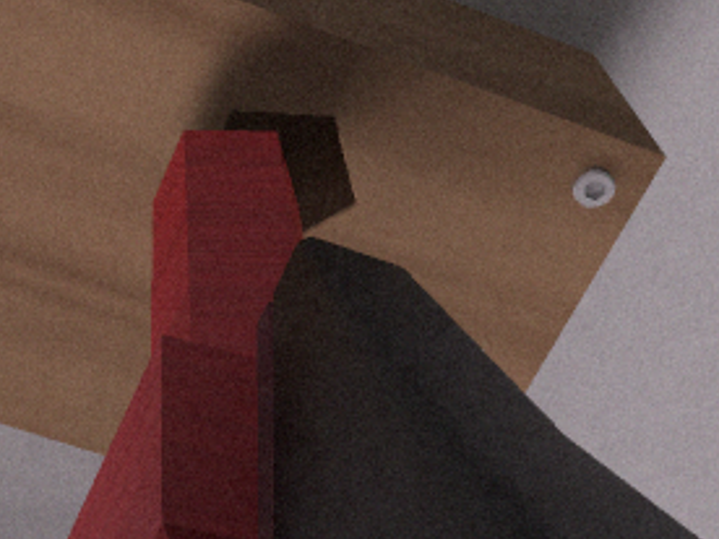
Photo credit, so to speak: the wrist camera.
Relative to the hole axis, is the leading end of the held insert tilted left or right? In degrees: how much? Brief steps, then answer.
Leading end at (226, 178)
30 mm back along its center line: (247, 412)
If it were straight, that would be at (217, 382)
The difference has a component of 30.3 px right
At about 13.85 px/mm, that's 30.3 / 13.85 = 2.2 mm
Its tail end leans asin(2.2 / 30) = 4° that way, so its leading end points left
Answer: 4° left
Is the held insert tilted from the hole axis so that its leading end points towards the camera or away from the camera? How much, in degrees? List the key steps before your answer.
If it were straight, the held insert would be seen about 29° from end-on
It's seen about 35° from end-on
Its tail end leans 35 - 29 = 6° away from the camera, so its leading end points towards the camera
Answer: 6° towards
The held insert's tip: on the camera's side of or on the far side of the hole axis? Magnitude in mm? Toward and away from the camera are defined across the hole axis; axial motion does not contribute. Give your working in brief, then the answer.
Leading end at (226, 178), hole at (277, 176)
Gap along the axis ≈ 5.5 mm
Pushed straight in, it lands at (227, 152)
Its miss has a component of 24.5 px towards the camera
Scale that way ≈ 8.79 px/mm
Offset = 24.5 / 8.79 = 2.8 mm
Answer: 2.8 mm to the camera's side
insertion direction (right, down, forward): [0.01, -0.38, 0.92]
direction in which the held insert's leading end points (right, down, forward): [-0.06, -0.47, 0.88]
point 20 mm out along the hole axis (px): (282, 290)
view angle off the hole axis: 29°
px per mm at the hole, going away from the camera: 8.7
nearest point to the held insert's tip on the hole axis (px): (278, 204)
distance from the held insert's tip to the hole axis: 5.8 mm
